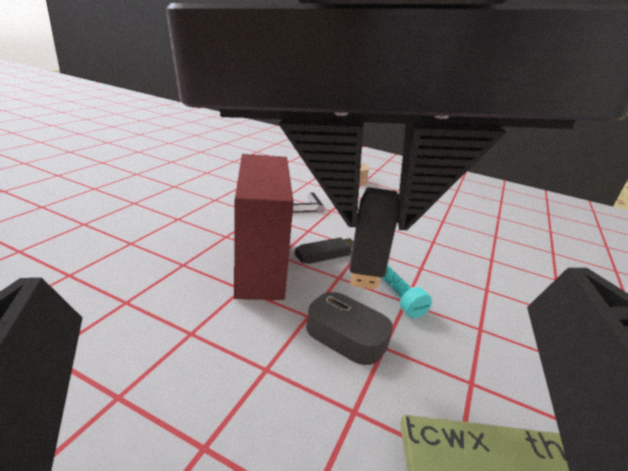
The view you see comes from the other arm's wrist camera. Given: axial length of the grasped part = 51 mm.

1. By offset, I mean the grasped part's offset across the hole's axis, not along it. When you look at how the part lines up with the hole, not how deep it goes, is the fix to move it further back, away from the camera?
Yes

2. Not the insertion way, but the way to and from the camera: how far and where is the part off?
23.2 mm too close to the camera

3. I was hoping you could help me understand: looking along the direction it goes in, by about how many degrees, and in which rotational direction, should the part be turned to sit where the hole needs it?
28° clockwise

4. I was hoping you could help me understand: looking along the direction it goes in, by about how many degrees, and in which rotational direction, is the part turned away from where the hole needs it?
28° counterclockwise

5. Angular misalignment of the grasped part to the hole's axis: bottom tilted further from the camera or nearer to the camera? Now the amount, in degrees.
1° further

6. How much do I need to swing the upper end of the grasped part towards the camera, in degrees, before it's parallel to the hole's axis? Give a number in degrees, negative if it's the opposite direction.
-1

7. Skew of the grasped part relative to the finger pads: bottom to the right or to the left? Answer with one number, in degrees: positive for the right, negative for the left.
-5

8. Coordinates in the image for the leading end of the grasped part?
x=364, y=285

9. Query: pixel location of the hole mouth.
x=337, y=303

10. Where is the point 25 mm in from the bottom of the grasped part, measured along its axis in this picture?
x=372, y=242

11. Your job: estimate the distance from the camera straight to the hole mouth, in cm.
23.7 cm

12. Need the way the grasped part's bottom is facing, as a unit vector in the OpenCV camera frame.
[-0.08, 0.85, 0.52]

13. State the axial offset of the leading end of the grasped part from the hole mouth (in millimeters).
33.1

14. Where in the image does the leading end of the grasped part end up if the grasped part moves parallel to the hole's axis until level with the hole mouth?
x=353, y=334

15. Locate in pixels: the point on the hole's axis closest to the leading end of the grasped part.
x=346, y=257

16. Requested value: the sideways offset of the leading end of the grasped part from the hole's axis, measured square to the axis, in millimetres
26.2
